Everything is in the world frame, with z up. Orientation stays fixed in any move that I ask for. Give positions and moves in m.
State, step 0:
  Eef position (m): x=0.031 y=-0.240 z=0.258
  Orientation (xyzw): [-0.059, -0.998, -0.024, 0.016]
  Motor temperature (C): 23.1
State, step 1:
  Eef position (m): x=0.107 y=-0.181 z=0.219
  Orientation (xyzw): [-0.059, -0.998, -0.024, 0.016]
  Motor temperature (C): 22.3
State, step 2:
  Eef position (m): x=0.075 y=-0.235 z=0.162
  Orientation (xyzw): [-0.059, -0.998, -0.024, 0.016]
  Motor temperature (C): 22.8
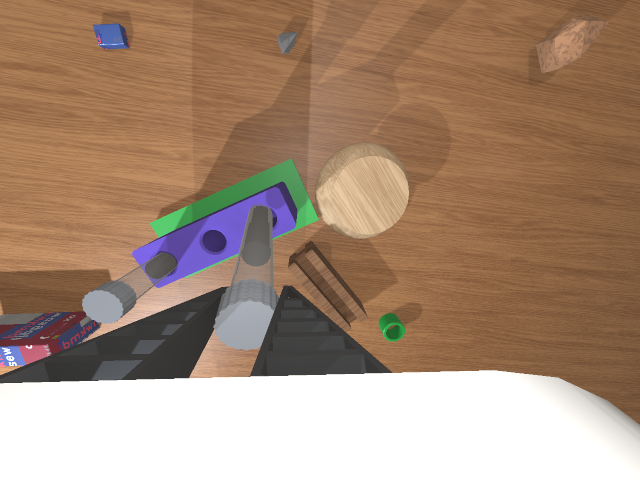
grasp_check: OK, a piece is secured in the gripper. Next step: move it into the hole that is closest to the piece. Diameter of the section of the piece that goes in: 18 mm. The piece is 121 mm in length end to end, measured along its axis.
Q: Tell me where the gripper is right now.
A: x=0.075 y=-0.235 z=0.162
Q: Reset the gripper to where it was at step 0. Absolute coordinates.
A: x=0.031 y=-0.240 z=0.258
